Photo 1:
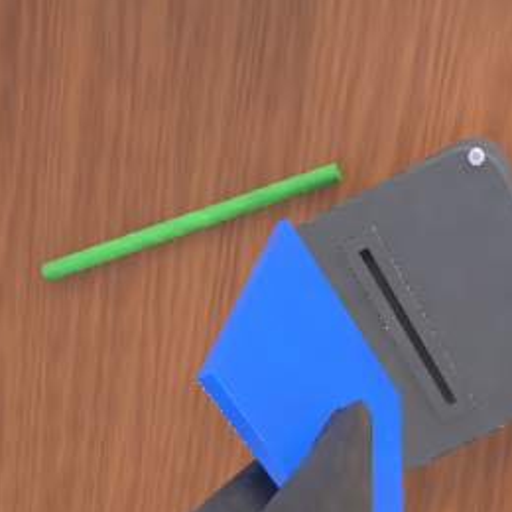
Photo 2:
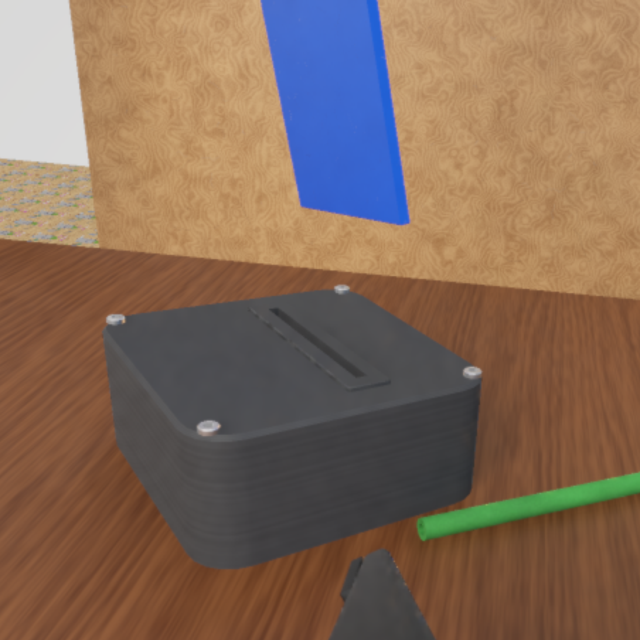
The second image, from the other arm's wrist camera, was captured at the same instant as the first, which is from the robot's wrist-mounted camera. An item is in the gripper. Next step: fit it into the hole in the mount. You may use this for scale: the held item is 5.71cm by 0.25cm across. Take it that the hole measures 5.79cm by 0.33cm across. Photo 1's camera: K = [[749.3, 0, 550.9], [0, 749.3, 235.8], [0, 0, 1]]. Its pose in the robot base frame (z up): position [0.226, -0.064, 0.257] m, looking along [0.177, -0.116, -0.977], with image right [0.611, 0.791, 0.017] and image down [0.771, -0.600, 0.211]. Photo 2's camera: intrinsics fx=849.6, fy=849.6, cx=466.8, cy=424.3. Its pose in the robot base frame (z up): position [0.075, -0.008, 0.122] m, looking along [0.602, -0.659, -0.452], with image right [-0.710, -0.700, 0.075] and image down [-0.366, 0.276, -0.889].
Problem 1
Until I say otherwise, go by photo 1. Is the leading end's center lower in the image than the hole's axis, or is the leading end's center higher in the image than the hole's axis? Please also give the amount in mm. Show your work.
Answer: Leading end at (342, 313), hole at (408, 328)
Gap along the axis ≈ 41.1 mm
Pushed straight in, it lands at (375, 272)
Its miss has a component of 56.5 px up in the image
Scale that way ≈ 3.04 px/mm
Offset = 56.5 / 3.04 = 18.6 mm
So: Higher, 18.6 mm
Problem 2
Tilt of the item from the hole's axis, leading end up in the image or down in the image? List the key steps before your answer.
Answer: Leading end at (342, 313)
50 mm back along its center line: (326, 410)
If it were straight, that would be at (276, 393)
The difference has a component of 19.8 px down in the image
At about 4.78 px/mm, that's 19.8 / 4.78 = 4.1 mm
Its back end leans asin(4.1 / 50) = 5° that way, so its leading end points up in the image
So: Up
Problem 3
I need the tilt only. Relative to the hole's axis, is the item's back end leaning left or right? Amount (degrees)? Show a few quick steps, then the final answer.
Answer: Leading end at (342, 313)
50 mm back along its center line: (326, 410)
If it were straight, that would be at (276, 393)
The difference has a component of 47.4 px right
At about 5.15 px/mm, that's 47.4 / 5.15 = 9.2 mm
Its back end leans asin(9.2 / 50) = 11° that way, so its leading end points left
So: Right, 11°
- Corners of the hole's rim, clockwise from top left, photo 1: (358, 252), (367, 247), (457, 401), (448, 405)
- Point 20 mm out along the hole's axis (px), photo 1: (397, 351)
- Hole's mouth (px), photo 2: (313, 339)
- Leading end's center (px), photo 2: (349, 214)
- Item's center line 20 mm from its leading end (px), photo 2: (335, 130)
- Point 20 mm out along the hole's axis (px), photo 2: (313, 272)
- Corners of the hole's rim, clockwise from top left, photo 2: (268, 309), (278, 307), (367, 375), (356, 377)
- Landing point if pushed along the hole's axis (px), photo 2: (348, 365)
